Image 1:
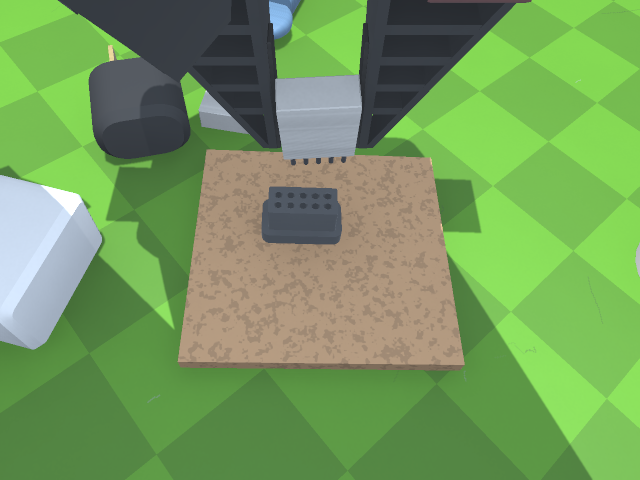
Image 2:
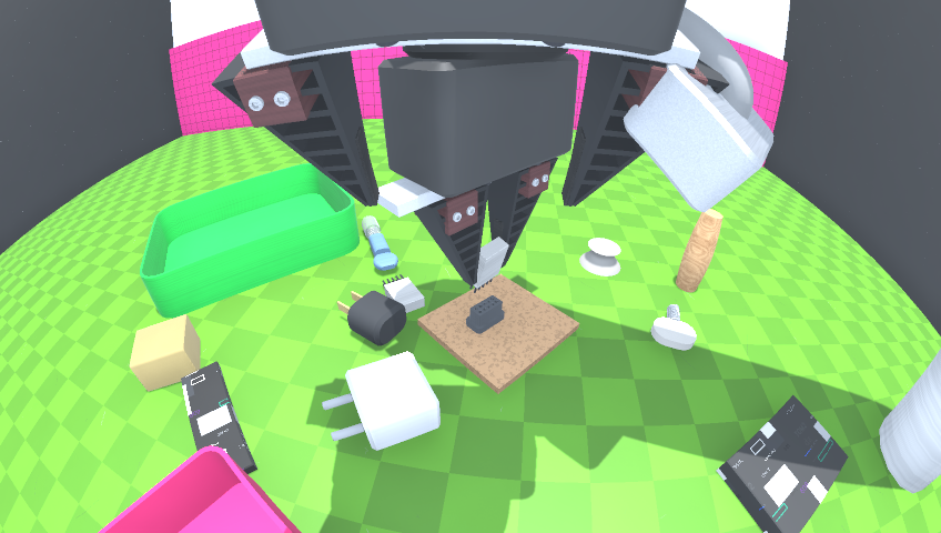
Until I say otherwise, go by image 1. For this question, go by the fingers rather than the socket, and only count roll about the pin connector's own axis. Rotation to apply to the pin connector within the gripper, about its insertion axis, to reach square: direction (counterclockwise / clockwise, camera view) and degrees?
clockwise, 3°

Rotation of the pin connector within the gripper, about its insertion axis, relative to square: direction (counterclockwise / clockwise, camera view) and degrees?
counterclockwise, 3°

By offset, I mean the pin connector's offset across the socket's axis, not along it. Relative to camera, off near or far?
Far

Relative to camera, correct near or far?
Near

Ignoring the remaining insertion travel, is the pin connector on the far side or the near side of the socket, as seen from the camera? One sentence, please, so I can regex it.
It is on the far side.

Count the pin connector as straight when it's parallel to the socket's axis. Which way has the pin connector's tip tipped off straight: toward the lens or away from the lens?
Away from the lens, by 17°.

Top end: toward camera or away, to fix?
away

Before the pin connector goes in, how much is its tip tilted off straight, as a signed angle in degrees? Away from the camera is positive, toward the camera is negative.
+17°

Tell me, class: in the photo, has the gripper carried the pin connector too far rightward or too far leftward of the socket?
It has carried it too far rightward.

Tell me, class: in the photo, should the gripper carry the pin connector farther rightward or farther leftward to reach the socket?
It should carry it farther leftward.

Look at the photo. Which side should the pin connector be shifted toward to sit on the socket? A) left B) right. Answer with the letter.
A

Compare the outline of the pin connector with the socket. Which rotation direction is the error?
Counterclockwise

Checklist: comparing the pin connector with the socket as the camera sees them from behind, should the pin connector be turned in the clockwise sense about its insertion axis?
Yes

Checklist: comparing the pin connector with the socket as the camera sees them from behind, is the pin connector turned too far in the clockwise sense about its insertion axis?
No

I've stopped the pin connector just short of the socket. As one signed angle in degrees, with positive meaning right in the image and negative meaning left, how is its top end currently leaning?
-3°

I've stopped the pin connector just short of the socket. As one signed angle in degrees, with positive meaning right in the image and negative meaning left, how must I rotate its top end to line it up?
3°

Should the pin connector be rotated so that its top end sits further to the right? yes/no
yes
